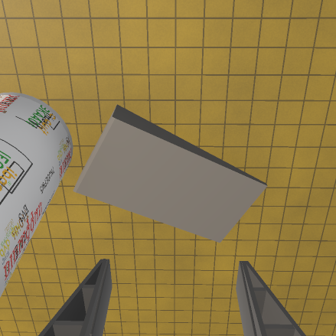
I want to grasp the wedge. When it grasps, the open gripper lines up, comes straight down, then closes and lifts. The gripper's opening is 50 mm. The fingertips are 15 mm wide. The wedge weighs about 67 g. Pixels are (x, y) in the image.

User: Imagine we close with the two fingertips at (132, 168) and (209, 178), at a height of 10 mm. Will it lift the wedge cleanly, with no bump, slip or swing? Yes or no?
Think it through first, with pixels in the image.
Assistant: Way in: a finger hits the wedge at (126, 162).
Answer: No
